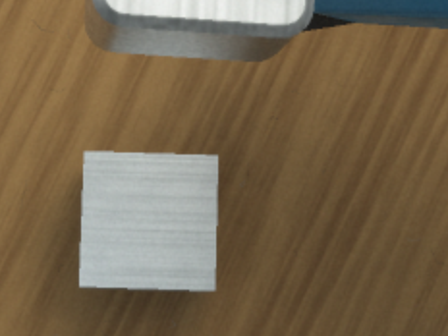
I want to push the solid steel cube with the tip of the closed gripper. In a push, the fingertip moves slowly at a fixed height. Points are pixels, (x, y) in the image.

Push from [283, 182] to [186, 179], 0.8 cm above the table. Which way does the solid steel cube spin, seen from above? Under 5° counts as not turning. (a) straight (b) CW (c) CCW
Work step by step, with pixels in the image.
In the image, it goes mostly left.
The center of mass is at [148, 224].
The push's line passes above the center of mass.
Pushing left, above the center of mass, turns it counterclockwise.
Answer: c
